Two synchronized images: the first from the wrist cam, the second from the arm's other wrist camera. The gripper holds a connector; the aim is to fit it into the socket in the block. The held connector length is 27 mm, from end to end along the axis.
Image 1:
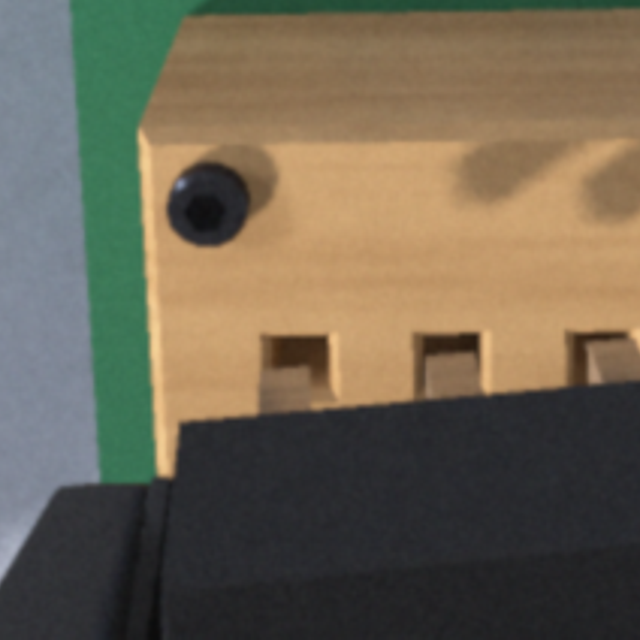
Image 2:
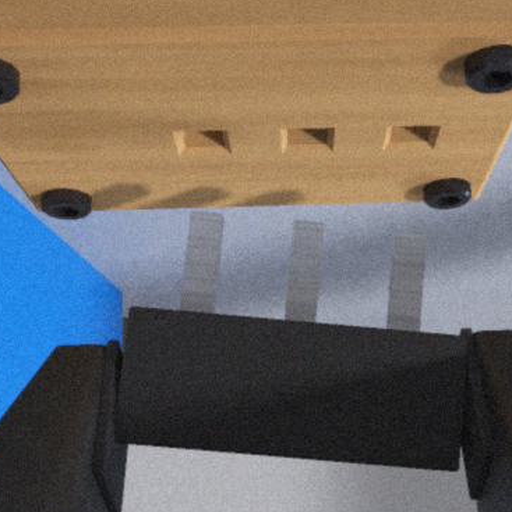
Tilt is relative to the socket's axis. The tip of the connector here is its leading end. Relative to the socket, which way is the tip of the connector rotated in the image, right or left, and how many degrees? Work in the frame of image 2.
Right, 7 degrees
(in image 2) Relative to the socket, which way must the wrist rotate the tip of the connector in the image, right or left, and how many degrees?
Left, 7 degrees
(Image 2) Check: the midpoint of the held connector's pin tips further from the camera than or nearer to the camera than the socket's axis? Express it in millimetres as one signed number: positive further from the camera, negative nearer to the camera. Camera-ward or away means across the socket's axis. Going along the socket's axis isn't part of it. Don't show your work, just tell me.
5
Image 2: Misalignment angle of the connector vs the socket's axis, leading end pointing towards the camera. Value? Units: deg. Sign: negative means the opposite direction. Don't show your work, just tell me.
6
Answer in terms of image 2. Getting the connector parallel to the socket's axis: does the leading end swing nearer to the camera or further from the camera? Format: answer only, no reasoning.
further
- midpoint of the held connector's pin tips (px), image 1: (450, 378)
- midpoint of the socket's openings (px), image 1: (451, 365)
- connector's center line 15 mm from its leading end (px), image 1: (477, 516)
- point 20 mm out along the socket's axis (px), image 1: (448, 573)
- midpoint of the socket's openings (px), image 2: (307, 140)
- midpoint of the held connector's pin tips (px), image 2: (309, 225)
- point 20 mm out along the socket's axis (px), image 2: (314, 306)
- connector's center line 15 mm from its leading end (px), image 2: (297, 349)
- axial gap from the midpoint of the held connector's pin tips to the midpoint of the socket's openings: 8 mm
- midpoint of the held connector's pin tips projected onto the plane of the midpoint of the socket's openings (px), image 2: (306, 160)
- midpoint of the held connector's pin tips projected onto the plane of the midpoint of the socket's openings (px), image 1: (451, 305)
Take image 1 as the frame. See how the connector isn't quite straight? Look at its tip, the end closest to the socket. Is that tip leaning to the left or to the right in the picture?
Left
